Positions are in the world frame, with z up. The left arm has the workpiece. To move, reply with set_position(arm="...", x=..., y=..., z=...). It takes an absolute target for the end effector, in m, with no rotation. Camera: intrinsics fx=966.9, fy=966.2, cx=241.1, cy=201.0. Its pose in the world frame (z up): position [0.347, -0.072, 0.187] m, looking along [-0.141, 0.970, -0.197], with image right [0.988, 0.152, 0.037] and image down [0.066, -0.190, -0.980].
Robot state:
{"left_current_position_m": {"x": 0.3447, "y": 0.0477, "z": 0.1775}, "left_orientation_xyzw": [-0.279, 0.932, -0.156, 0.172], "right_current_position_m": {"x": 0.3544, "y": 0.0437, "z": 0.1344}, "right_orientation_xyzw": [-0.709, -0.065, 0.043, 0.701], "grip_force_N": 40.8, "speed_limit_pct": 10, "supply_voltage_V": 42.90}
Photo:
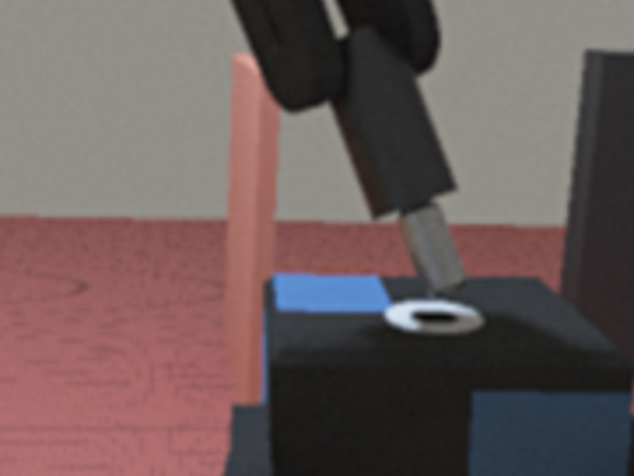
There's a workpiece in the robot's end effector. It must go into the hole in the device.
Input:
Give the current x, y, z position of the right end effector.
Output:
{"x": 0.3544, "y": 0.0437, "z": 0.1344}
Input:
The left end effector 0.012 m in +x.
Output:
set_position(arm="left", x=0.3567, y=0.0477, z=0.1775)
